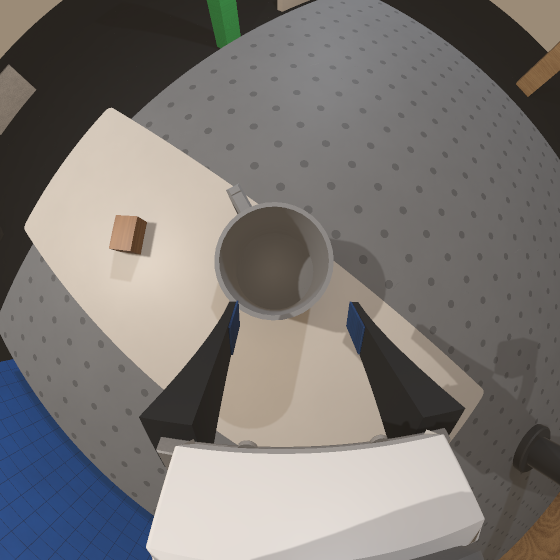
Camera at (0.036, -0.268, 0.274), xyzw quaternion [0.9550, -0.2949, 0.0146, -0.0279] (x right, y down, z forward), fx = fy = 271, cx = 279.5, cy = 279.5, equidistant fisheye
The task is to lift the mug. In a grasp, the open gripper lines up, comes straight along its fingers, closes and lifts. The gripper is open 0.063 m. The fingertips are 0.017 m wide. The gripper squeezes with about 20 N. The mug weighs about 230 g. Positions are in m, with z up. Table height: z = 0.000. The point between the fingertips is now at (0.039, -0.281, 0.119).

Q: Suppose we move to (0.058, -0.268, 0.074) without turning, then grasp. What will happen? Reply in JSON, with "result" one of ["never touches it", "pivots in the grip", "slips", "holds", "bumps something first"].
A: {"result": "holds"}

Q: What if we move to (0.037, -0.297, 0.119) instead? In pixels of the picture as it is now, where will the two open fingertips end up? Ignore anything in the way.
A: (251, 336) and (358, 336)

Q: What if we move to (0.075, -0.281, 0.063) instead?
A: (287, 282) and (365, 283)
